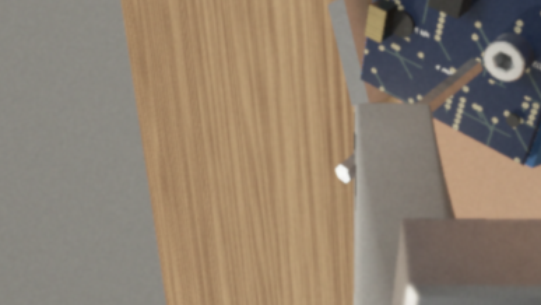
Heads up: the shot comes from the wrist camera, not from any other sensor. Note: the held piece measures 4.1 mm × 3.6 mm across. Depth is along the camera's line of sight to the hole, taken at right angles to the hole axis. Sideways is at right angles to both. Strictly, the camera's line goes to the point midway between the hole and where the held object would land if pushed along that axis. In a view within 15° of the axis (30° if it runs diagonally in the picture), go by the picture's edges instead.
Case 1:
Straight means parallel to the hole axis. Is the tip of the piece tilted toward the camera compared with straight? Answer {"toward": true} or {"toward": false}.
{"toward": true}
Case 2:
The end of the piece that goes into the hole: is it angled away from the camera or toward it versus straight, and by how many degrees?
Toward the camera, 10.3°
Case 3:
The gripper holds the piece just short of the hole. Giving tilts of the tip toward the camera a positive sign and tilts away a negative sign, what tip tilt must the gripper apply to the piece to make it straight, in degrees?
-10.3°
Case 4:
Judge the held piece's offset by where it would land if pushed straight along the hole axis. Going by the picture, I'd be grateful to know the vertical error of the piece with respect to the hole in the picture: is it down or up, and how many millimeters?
Up, 3.8 mm
